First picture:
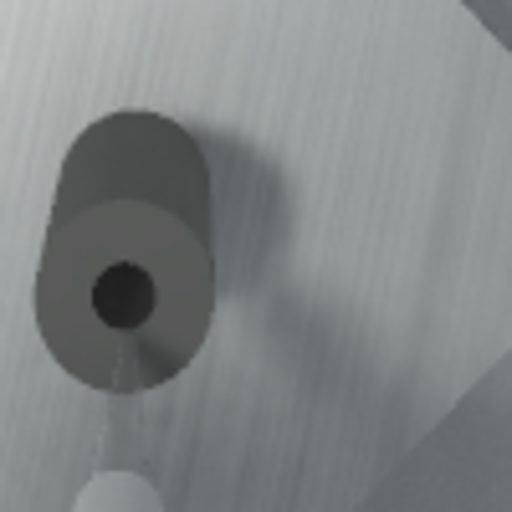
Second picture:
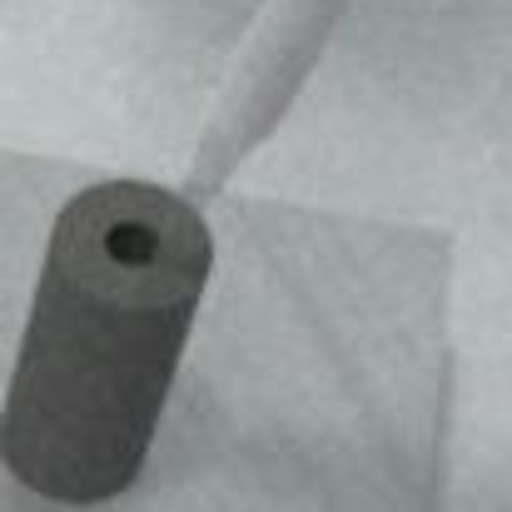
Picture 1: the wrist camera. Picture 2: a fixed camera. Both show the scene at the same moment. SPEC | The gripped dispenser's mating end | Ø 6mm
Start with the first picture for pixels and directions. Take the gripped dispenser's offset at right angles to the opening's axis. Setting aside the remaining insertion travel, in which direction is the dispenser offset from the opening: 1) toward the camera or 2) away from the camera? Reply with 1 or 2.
2
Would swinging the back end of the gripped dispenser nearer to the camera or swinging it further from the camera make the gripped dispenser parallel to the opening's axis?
Nearer
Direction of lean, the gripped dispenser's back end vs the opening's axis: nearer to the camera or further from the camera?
Further
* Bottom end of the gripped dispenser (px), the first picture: (129, 339)
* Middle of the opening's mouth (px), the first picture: (124, 296)
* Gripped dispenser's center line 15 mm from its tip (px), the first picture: (124, 418)
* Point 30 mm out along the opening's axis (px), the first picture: (114, 405)
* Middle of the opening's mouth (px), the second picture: (132, 243)
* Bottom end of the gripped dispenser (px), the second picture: (159, 257)
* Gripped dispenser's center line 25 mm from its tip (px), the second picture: (227, 141)
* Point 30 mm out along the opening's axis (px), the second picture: (186, 72)
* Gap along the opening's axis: 1.2 mm
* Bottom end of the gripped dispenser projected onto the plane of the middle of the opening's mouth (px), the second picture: (157, 263)
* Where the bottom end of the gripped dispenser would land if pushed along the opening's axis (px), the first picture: (129, 335)
